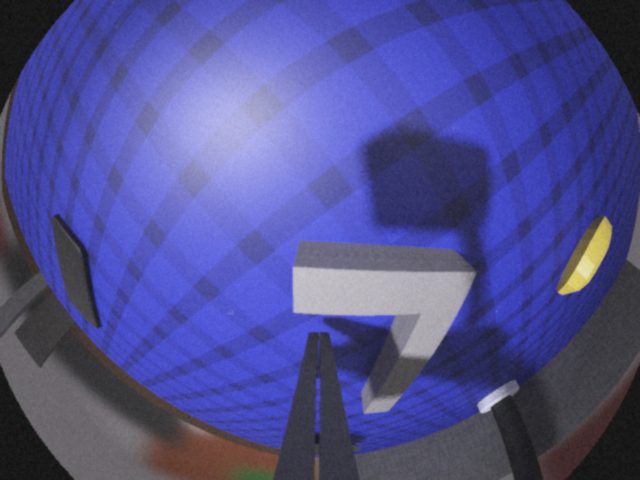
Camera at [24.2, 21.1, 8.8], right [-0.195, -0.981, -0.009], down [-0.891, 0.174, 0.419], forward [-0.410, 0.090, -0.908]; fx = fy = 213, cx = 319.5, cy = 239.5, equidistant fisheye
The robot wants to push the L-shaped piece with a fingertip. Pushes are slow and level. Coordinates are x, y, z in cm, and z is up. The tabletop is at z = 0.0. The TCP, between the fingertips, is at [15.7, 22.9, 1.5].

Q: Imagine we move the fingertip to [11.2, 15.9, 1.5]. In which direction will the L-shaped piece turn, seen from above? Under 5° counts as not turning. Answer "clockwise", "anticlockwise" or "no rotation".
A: no rotation
